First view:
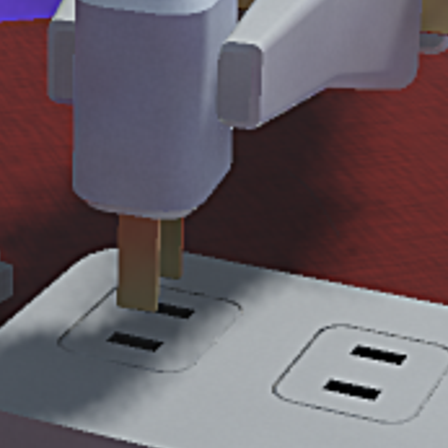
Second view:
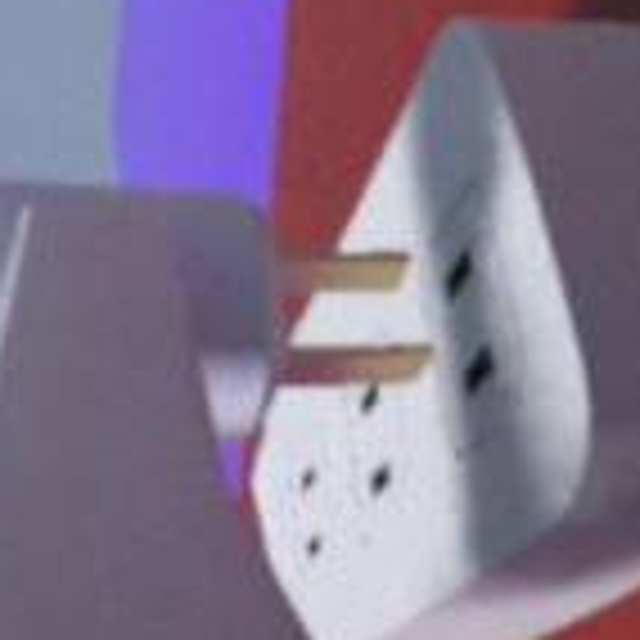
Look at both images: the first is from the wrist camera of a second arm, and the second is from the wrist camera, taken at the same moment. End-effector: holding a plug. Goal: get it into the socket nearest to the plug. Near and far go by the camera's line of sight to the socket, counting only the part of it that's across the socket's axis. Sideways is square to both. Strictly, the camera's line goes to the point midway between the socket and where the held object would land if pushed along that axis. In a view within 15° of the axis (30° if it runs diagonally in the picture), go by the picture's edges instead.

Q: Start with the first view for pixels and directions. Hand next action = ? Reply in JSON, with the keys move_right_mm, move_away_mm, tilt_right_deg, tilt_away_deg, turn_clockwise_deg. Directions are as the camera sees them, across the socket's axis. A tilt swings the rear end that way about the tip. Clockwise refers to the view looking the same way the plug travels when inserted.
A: {"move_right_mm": 0.4, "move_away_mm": 1.0, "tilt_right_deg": 0, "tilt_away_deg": 0, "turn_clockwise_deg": 6}
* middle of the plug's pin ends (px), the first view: [150, 292]
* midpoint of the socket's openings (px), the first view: [152, 325]
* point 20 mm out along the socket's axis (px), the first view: [155, 210]
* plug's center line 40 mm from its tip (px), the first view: [156, 54]
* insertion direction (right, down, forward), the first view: [-0.04, 0.95, 0.32]
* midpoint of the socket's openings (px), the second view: [467, 322]
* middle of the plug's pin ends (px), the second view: [415, 316]
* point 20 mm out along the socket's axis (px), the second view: [299, 327]
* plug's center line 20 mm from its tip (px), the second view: [242, 318]
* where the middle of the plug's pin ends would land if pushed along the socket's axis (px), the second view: [466, 314]
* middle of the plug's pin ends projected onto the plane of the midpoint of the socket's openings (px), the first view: [149, 328]
